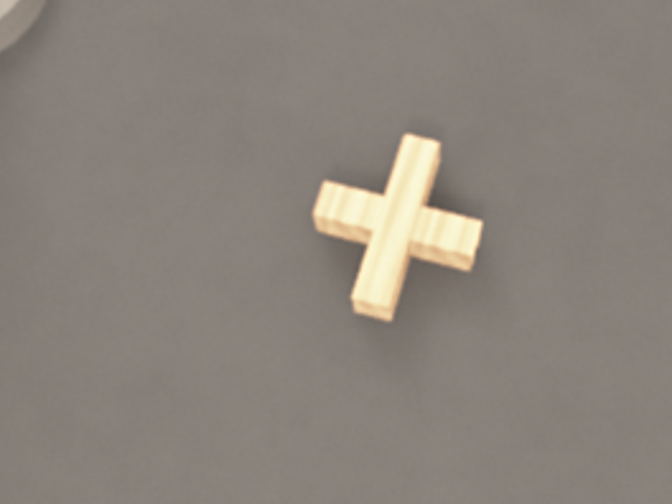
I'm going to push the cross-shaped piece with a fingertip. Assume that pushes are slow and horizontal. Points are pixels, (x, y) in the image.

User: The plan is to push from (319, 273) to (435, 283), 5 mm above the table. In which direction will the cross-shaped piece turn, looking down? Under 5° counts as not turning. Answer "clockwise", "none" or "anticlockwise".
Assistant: anticlockwise
